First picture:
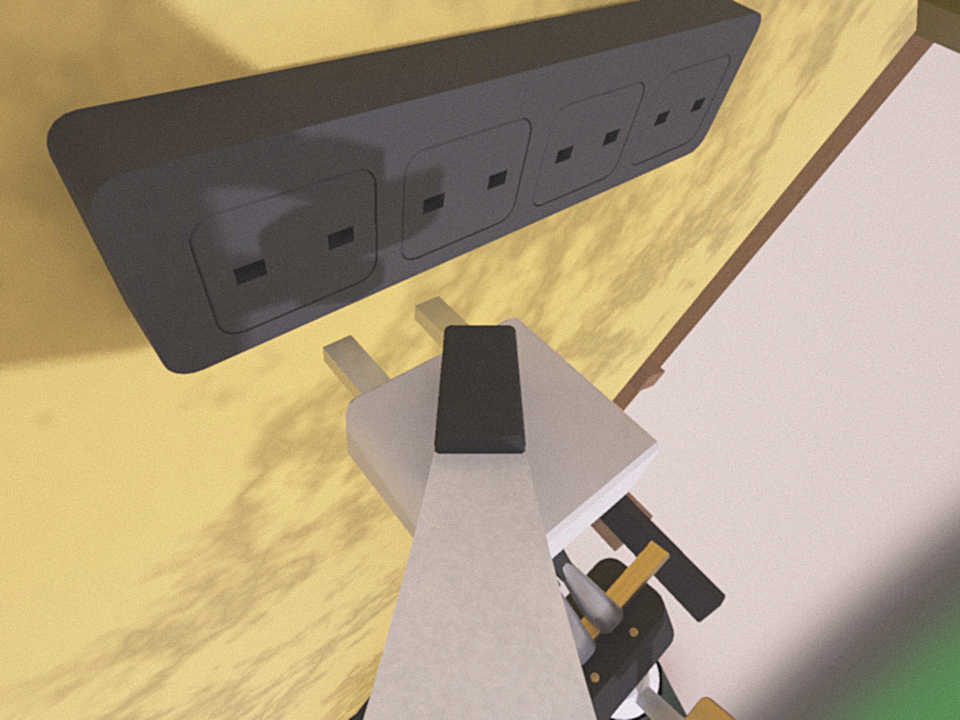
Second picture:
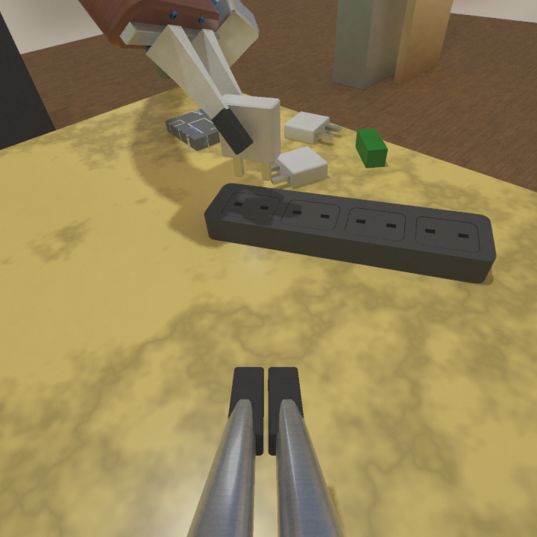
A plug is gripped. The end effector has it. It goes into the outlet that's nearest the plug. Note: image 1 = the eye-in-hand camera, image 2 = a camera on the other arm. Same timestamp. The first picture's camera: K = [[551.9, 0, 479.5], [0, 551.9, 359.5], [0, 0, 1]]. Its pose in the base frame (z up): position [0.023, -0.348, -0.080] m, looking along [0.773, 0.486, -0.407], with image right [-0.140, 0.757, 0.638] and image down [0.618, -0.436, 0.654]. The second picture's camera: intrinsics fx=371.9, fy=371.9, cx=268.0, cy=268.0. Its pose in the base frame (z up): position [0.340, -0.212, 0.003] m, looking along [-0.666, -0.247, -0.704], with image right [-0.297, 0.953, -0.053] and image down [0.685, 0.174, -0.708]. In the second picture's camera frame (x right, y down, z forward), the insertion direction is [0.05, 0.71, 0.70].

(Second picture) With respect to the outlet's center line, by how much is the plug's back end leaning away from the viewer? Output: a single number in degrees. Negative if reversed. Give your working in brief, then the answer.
If it were straight, the plug would be seen about 59° from end-on
It's seen about 61° from end-on
Its back end leans 61 - 59 = 2° away from the viewer, so its leading end points toward the viewer
So: 2
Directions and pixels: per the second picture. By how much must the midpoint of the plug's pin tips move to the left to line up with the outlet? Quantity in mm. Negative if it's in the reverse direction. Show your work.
Leading end at x=253, y=177, outlet at x=251, y=206
Gap along the axis ≈ 27.2 mm
Pushed straight in, it lands at x=255, y=207
Its miss has a component of 4.5 px to the right
Scale that way ≈ 1.24 px/mm
Offset = 4.5 / 1.24 = 3.6 mm
So: 3.6
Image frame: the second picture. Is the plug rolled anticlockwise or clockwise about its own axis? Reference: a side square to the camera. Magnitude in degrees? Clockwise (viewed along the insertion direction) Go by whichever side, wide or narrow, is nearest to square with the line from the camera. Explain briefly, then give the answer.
Across its leading end, its midline runs from x=235, y=174 to x=270, y=180
Square to the camera, that would run from x=234, y=178 to x=271, y=176
So it's rolled about 24° clockwise
So: Clockwise, 24 degrees
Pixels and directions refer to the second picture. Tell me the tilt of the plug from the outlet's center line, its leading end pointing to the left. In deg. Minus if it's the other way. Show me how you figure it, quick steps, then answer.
Leading end at x=253, y=177
50 mm back along its center line: x=247, y=109
If it were straight, that would be at x=246, y=110
The difference has a component of 1.3 px to the right
At about 1.52 px/mm, that's 1.3 / 1.52 = 0.9 mm
Its back end leans asin(0.9 / 50) = 1° that way, so its leading end points to the left
So: 1
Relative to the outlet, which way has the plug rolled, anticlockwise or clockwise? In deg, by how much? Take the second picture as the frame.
Clockwise, 3 degrees
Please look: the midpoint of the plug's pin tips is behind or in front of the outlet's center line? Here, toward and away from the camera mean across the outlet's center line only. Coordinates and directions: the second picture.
In front
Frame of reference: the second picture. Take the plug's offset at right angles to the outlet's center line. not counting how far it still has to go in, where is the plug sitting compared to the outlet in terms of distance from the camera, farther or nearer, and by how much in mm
nearer, 2.4 mm
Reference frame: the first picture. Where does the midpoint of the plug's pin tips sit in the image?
x=382, y=325
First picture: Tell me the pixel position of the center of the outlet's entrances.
x=297, y=254
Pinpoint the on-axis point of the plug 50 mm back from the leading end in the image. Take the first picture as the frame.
x=550, y=503
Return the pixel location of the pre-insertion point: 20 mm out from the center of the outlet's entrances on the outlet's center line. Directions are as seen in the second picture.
x=248, y=184
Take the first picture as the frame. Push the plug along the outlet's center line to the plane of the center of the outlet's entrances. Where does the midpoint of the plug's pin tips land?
x=315, y=250
